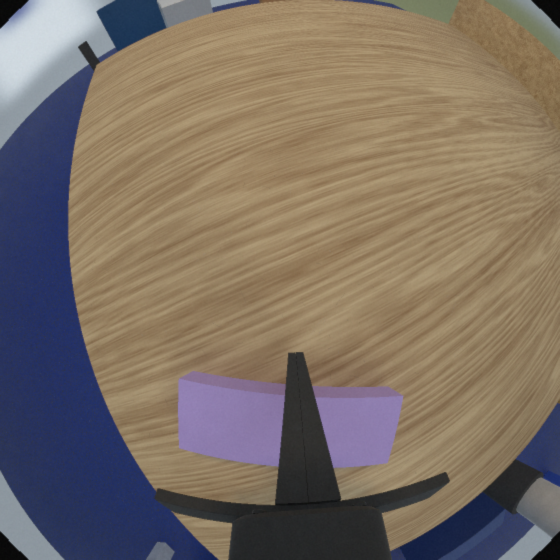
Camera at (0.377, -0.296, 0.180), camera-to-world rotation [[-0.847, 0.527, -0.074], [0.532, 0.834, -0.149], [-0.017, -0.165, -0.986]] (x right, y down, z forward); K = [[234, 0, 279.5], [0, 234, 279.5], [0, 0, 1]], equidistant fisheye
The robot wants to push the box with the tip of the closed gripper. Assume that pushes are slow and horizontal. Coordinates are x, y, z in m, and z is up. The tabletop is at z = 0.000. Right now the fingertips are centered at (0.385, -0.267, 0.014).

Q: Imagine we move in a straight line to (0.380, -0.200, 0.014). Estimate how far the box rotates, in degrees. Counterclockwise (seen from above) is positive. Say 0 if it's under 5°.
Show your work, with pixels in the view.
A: The push goes from (295, 358) to (346, 424).
In the view, it goes mostly down.
The center of mass is at (288, 425).
The push's line passes right of the center of mass.
Pushing down, right of the center of mass, turns it clockwise.
Answer: -27
